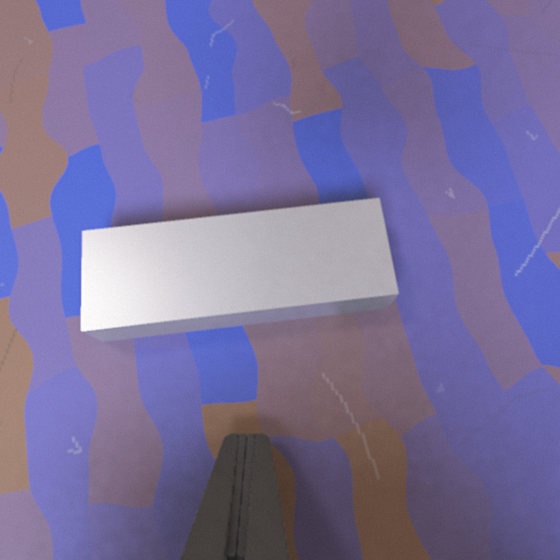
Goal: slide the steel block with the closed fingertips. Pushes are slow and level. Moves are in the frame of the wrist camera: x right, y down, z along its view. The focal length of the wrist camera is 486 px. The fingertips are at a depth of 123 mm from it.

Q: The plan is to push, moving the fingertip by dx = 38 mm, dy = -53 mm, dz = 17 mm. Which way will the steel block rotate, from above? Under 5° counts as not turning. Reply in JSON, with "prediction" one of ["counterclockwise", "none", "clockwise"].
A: {"prediction": "counterclockwise"}

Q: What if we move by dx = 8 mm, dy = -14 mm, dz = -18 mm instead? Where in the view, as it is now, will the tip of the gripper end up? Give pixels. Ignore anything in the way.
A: (278, 402)
